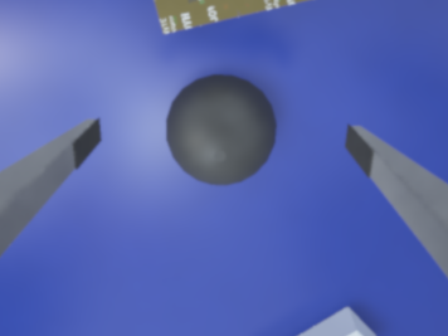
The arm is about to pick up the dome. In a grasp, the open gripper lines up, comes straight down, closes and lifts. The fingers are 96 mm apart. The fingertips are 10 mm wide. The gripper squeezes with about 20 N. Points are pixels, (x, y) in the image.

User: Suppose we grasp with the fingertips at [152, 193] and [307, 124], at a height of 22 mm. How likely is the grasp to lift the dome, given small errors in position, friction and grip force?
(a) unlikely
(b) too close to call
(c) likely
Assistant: a
